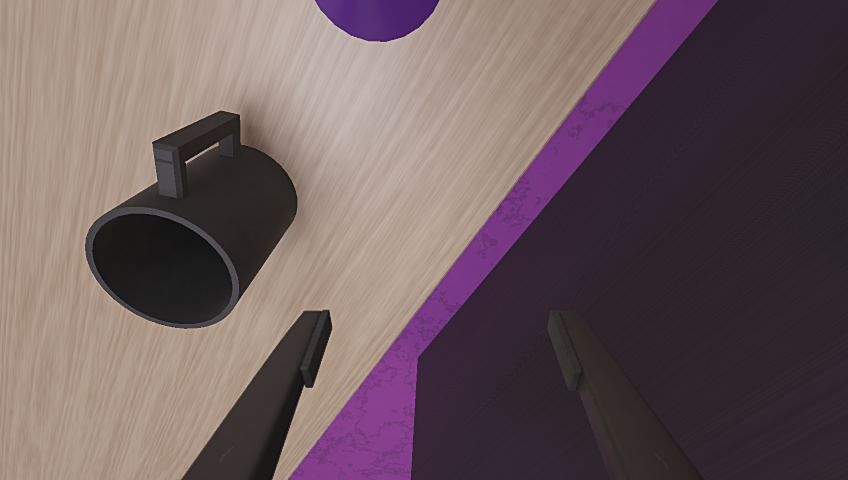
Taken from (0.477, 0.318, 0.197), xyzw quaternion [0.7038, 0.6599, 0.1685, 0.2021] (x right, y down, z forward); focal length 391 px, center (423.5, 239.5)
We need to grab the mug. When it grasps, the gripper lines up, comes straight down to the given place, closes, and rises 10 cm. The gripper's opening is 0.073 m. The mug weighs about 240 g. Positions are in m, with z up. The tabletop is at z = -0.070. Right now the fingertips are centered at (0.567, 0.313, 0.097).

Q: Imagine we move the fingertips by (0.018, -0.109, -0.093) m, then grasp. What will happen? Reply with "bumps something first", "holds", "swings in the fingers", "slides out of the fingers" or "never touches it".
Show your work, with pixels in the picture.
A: Open fingertips: (191, 239) and (315, 239)
Their height above the table: 0.074 m
Way in: clear.
The fingers overlap it by 0.028 m from their tips.
Width at the pads: 0.003 m
Once gripped, the pads press on it head-on.
Weight: about 240 g
Center of mass: (216, 214), 0.035 m horizontally from the middle of where it's gripped
The pads can hold that.
Answer: holds

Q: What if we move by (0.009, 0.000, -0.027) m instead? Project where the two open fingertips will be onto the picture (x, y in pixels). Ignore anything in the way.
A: (350, 289) and (530, 289)

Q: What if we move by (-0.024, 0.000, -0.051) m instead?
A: (348, 192) and (523, 190)
